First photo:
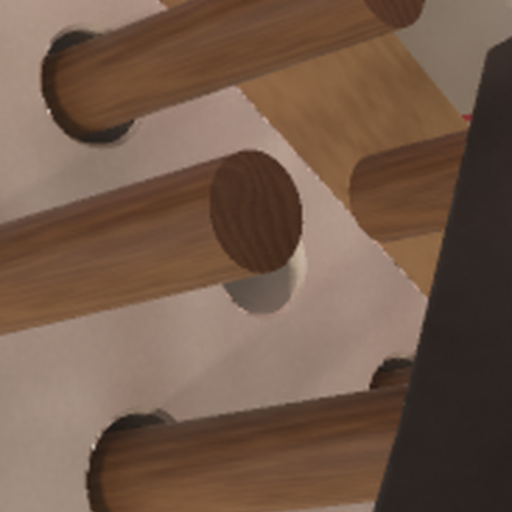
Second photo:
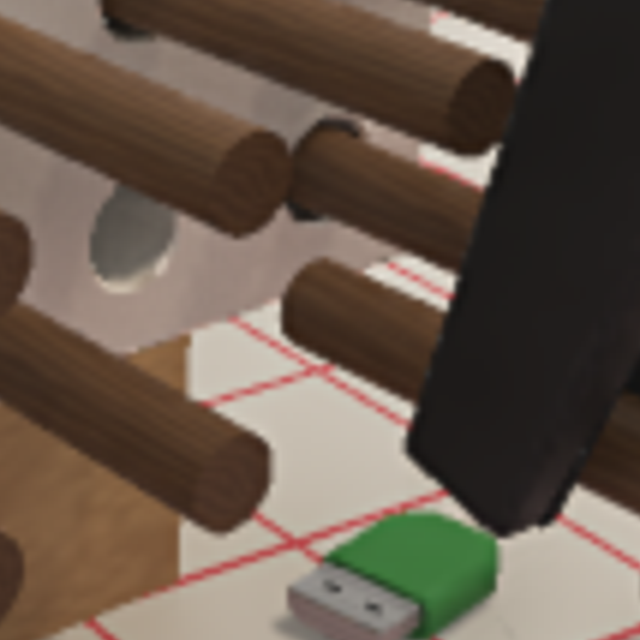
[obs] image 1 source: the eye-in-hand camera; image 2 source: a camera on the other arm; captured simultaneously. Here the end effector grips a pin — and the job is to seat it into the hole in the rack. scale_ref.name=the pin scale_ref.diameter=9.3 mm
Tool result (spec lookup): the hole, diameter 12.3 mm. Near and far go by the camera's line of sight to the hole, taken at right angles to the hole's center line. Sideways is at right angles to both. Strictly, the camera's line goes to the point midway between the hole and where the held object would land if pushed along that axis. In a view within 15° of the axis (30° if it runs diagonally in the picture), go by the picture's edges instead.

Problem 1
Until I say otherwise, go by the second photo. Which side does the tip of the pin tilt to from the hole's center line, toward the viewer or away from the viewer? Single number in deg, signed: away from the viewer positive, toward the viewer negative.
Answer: 1
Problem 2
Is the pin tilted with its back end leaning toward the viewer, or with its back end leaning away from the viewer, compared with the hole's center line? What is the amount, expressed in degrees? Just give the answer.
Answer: 1° toward
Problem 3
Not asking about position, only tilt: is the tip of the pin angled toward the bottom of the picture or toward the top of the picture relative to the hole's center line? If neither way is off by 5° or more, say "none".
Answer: none
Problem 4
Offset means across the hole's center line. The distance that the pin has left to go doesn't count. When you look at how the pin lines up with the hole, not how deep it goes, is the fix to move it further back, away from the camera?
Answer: No
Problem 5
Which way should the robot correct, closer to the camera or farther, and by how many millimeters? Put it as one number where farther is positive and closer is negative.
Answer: -3 mm
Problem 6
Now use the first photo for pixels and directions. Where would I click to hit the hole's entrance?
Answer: (262, 259)
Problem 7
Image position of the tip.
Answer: (380, 197)
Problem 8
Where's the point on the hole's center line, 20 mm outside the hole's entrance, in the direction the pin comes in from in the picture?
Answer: (394, 226)
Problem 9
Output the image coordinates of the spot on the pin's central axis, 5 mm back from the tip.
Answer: (416, 189)
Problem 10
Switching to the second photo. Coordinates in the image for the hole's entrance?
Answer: (137, 232)
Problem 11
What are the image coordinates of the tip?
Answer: (313, 303)
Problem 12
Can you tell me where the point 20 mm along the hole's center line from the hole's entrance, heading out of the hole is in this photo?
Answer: (281, 305)
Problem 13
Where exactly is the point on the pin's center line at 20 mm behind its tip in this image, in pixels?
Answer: (479, 381)
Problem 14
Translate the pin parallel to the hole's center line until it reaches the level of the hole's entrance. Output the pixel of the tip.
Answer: (164, 228)
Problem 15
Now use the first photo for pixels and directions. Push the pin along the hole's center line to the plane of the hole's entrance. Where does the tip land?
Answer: (243, 233)
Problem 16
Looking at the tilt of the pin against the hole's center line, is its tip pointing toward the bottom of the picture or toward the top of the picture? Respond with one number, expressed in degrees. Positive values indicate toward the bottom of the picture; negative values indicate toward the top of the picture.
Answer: -1
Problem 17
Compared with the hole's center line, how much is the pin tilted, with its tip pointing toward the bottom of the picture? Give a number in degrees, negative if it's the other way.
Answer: -1
